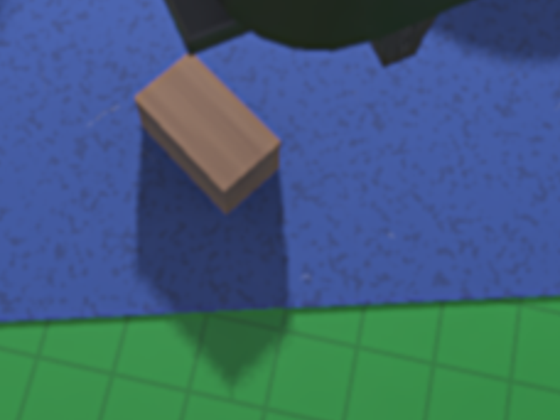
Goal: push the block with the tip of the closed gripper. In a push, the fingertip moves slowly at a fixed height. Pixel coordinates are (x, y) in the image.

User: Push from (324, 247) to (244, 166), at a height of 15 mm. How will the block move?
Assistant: It slides along with almost no turn.
